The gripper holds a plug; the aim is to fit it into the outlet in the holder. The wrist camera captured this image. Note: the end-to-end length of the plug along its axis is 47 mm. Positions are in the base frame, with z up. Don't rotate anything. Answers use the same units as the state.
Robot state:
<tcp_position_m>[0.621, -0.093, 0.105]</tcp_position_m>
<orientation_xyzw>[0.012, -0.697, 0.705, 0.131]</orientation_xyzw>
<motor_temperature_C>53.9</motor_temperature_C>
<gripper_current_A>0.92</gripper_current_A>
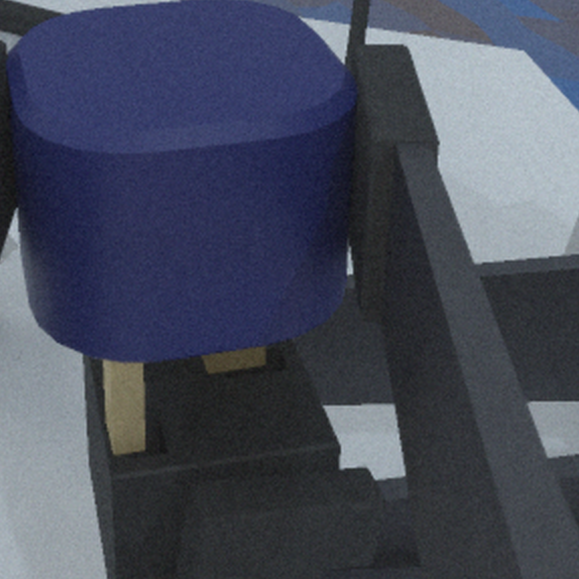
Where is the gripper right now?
[0.621, -0.093, 0.105]
